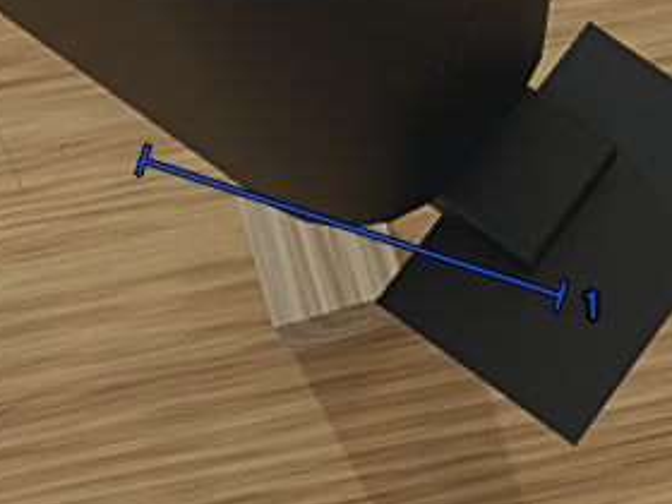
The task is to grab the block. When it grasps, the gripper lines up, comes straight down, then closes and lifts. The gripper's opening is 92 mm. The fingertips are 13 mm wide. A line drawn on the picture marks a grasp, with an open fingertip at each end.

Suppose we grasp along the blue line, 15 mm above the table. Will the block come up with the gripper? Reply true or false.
true
